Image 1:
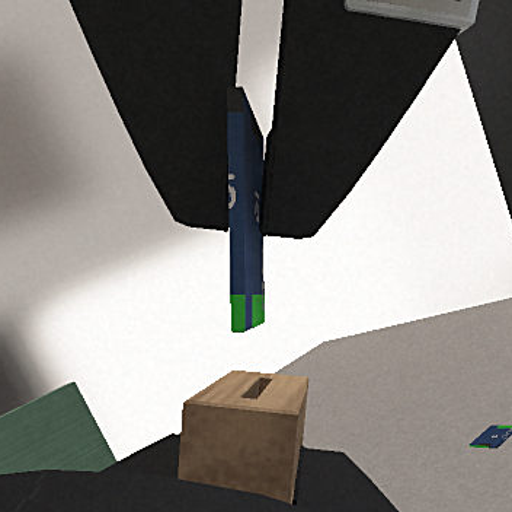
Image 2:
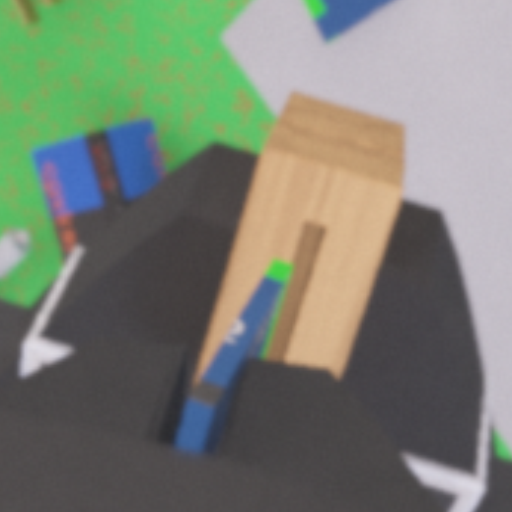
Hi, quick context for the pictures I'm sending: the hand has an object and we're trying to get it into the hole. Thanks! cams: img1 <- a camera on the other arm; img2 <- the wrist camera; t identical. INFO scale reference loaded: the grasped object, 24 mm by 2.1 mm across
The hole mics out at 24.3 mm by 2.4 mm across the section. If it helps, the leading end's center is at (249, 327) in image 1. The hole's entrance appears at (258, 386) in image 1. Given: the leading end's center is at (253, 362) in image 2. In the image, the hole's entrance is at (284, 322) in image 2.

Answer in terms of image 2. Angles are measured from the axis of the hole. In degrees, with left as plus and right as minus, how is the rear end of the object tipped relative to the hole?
+5°
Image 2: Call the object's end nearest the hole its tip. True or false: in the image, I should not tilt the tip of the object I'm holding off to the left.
False
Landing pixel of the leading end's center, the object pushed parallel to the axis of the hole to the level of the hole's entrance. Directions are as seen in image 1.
(245, 386)
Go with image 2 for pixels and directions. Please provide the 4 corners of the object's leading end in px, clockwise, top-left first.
(274, 257), (294, 263), (233, 460), (215, 454)
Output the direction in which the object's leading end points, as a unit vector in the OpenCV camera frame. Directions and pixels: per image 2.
[0.23, -0.31, 0.92]
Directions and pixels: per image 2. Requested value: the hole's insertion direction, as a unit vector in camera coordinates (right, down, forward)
[0.14, -0.32, 0.94]
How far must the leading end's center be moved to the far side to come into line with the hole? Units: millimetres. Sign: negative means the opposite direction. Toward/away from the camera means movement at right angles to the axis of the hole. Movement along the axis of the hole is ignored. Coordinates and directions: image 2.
-1.2
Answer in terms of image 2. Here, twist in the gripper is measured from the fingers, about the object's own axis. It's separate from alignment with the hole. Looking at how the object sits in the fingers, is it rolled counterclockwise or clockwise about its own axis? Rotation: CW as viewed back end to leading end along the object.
Clockwise
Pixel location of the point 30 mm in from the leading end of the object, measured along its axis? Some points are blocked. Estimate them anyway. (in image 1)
(248, 129)
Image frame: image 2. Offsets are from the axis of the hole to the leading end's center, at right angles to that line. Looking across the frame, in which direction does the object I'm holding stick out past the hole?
To the left.
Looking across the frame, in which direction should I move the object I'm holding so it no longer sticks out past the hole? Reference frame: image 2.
To the right.
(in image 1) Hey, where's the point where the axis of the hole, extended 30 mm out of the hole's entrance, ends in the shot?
(274, 198)
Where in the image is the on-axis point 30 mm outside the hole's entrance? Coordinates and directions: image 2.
(249, 455)
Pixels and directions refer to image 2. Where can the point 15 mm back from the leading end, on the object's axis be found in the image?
(218, 429)
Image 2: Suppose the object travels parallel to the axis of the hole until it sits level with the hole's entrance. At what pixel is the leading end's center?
(264, 326)
